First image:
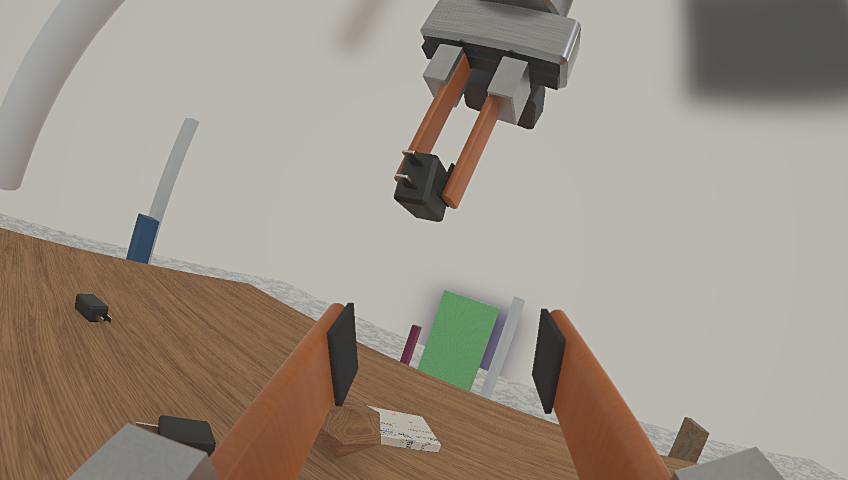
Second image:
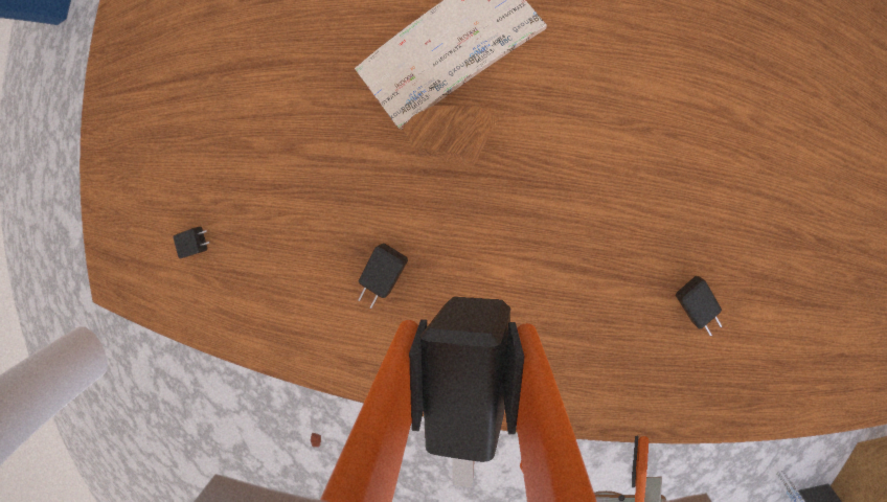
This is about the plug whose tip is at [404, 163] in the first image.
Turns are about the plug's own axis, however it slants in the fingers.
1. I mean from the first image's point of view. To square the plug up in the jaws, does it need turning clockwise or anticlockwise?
clockwise
